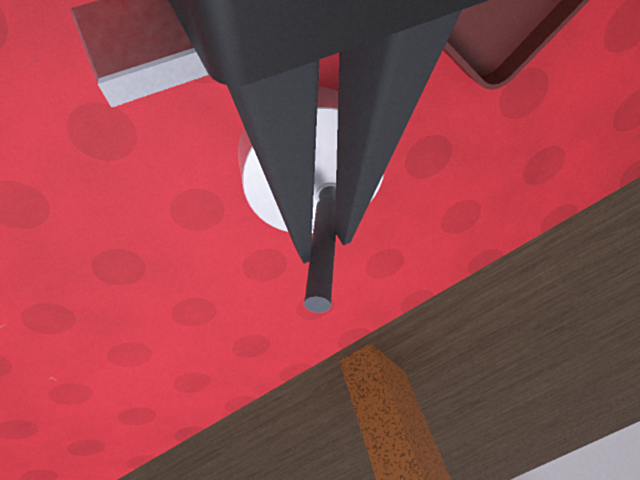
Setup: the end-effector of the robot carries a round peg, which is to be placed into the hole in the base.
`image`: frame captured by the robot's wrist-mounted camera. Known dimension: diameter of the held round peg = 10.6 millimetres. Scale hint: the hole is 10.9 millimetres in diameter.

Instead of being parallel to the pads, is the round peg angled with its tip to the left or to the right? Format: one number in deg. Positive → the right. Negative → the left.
+30

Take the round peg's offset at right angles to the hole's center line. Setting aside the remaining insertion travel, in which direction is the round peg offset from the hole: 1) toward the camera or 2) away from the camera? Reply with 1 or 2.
1

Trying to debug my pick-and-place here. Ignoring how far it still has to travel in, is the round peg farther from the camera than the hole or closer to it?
Closer

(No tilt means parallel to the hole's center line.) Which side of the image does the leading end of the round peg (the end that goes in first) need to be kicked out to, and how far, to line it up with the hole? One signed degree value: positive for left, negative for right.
18°
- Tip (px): [328, 198]
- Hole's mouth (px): [329, 195]
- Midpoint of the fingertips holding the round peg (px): [323, 246]
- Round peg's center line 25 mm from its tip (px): [324, 234]
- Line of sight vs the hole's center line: 38°
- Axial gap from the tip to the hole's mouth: 5 mm
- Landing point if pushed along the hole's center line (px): [325, 192]
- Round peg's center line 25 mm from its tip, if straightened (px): [341, 230]
